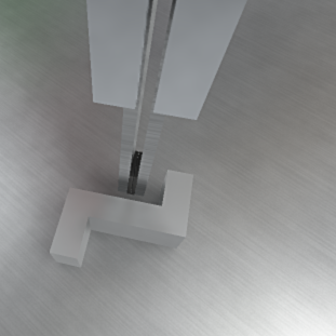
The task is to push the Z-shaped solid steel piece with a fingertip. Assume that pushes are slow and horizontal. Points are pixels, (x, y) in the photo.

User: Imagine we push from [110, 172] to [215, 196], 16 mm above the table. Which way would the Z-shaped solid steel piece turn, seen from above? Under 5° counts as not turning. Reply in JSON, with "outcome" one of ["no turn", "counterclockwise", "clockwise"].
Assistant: {"outcome": "clockwise"}
